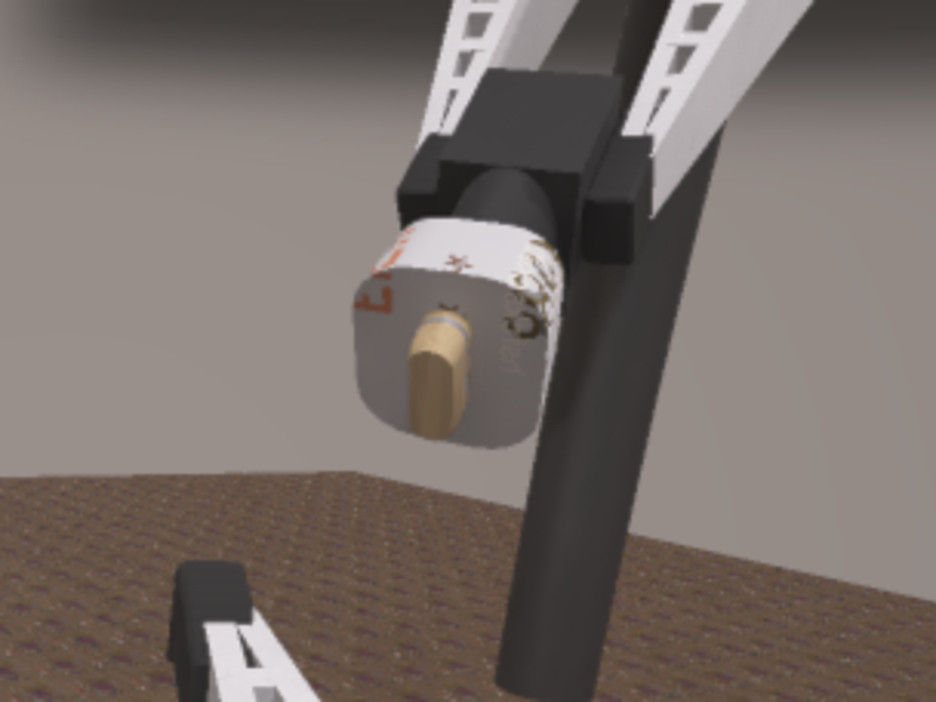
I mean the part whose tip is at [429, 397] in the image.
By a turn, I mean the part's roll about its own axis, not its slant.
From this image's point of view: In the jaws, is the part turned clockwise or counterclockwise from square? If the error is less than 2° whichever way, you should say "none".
Clockwise
